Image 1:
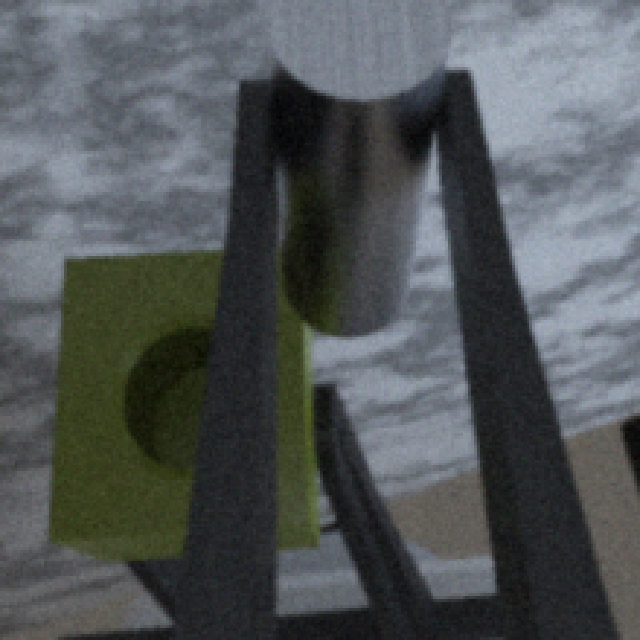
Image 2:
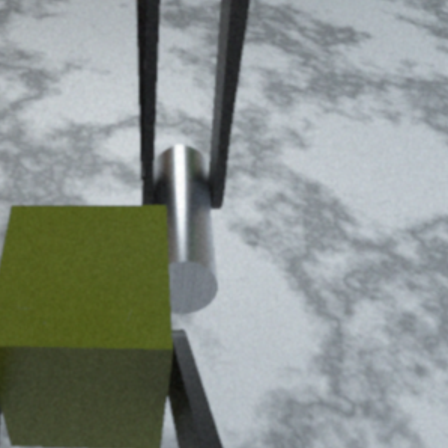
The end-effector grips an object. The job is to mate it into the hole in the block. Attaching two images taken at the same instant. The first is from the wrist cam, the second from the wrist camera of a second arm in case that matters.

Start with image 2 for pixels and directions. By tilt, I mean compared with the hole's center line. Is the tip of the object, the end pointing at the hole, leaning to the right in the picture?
No
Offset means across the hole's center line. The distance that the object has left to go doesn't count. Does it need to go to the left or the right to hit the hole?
left
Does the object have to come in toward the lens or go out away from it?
in
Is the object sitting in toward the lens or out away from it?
out
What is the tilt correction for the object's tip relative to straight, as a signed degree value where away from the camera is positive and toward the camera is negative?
+7°
